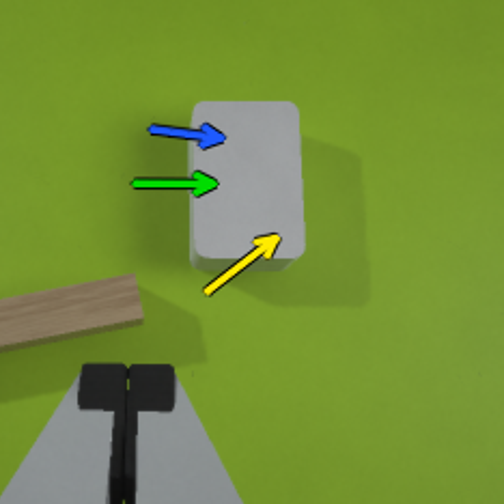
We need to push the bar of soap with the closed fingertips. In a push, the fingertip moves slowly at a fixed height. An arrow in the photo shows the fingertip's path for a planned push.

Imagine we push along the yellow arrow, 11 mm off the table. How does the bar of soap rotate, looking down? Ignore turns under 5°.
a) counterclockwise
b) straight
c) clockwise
a
